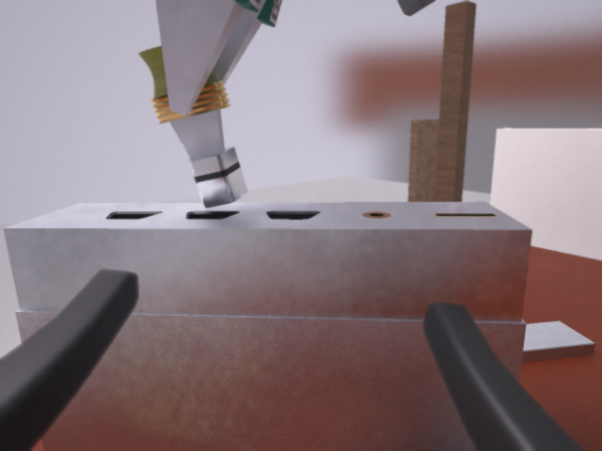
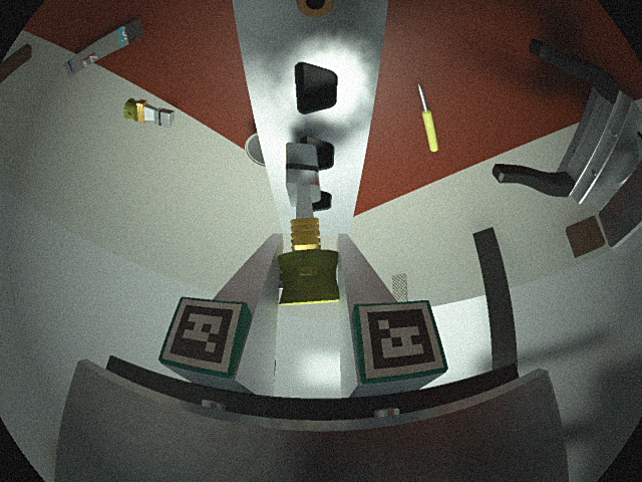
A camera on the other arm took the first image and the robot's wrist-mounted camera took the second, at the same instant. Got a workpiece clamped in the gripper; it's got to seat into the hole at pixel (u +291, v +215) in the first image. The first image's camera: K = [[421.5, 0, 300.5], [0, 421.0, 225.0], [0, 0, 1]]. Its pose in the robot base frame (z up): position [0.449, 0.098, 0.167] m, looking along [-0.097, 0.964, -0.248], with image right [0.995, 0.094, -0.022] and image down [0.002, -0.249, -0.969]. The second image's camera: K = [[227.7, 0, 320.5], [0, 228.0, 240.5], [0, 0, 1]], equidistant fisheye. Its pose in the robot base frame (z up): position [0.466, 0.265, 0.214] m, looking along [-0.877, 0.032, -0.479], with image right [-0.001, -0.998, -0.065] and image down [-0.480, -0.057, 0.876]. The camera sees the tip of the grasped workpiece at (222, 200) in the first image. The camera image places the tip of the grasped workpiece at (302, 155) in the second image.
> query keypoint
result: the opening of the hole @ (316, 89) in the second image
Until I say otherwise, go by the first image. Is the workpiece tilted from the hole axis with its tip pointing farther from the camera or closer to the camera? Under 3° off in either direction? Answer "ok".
farther
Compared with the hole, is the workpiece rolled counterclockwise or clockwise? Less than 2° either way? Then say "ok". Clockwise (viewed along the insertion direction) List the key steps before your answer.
Across its tip, its midline runs from (202, 205) to (244, 196)
Matched to the hole, that would run from (202, 205) to (244, 196)
So it's rolled about 0°
So: ok
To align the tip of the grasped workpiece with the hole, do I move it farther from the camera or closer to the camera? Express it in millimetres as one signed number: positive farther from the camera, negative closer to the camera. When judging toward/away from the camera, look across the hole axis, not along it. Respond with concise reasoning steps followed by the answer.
The first image: tip at (222, 200), hole at (291, 215)
The second image: tip at (302, 155), hole at (316, 89)
Let g be the gap along the axis, d the offset away from the first image's camera, and s the offset to the right in the first image
s ≈ -29.5 mm
In the first image it looks 7.2 mm out along the axis: 0.97 g + 0.22 d + 0.02 s = 7.2
In the second image it looks -0.4 mm across the axis (right is positive): -0.92 d - 0.39 s = -0.4
Solving: g = 5.1 mm, d = 12.9 mm
So: -12.9
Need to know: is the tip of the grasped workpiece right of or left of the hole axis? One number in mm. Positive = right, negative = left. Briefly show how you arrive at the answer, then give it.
Tip at (222, 200), hole at (291, 215)
Gap along the axis ≈ 5.0 mm
Pushed straight in, it lands at (223, 211)
Its miss has a component of 67.6 px left
Scale that way ≈ 2.29 px/mm
Offset = 67.6 / 2.29 = 29.5 mm
So: -29.5
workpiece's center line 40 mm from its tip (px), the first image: (193, 111)
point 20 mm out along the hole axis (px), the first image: (290, 168)
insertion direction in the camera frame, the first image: [0.02, 0.97, 0.25]
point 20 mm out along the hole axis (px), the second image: (311, 112)
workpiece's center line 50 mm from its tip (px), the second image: (308, 261)
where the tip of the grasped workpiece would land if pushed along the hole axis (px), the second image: (303, 148)
